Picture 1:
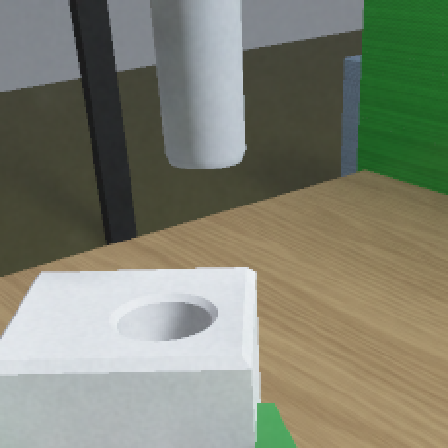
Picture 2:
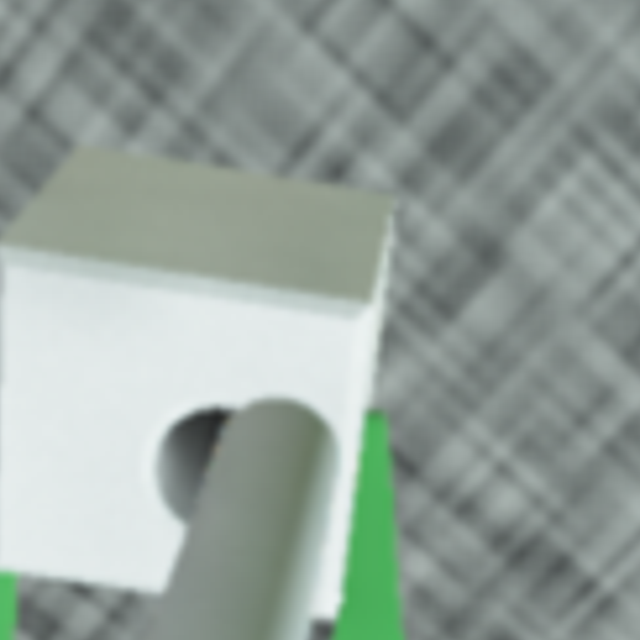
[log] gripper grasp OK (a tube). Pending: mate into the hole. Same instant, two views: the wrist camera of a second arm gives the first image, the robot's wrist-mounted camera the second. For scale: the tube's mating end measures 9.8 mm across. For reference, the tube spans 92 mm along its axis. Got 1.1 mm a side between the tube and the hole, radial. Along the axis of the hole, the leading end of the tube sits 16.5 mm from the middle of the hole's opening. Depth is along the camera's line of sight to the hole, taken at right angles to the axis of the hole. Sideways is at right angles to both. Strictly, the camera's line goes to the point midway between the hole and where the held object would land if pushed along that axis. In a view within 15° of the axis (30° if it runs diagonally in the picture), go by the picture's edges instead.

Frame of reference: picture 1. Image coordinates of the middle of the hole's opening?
(164, 315)
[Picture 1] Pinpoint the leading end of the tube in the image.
(206, 159)
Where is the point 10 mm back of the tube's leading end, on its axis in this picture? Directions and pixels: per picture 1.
(199, 67)
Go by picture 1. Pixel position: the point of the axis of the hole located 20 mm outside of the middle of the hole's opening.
(145, 148)
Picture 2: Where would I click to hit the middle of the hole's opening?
(220, 476)
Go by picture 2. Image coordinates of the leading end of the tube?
(280, 454)
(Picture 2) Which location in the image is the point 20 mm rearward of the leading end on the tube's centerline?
(254, 545)
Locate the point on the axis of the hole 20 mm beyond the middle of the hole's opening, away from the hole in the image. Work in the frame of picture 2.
(191, 561)
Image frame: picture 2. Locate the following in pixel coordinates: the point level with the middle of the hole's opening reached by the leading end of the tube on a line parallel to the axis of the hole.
(298, 391)
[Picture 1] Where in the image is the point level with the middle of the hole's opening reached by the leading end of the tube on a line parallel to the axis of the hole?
(214, 287)
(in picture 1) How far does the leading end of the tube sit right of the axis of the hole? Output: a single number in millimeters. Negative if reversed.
6.9
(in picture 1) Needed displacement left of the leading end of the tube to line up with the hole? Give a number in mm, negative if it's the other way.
6.9
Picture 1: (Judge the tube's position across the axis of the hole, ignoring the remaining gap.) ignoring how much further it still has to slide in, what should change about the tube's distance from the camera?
make it closer
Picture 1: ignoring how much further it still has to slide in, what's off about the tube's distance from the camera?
it's too far
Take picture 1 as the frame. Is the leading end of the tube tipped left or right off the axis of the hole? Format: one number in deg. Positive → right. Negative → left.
0
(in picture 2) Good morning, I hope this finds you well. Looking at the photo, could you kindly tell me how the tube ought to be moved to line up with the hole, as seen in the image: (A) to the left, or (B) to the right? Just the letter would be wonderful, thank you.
A
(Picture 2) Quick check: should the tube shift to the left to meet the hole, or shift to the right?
It should shift to the left.
